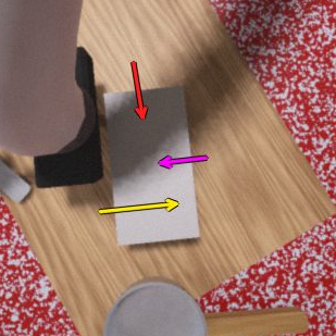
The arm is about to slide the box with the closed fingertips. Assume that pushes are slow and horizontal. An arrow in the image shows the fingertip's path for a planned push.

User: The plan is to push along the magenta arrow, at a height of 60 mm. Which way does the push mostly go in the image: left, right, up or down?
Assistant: left

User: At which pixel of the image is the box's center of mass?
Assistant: (151, 162)

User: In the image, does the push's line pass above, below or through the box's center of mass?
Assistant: Through it

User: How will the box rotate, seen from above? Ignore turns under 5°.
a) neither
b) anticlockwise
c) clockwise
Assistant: a
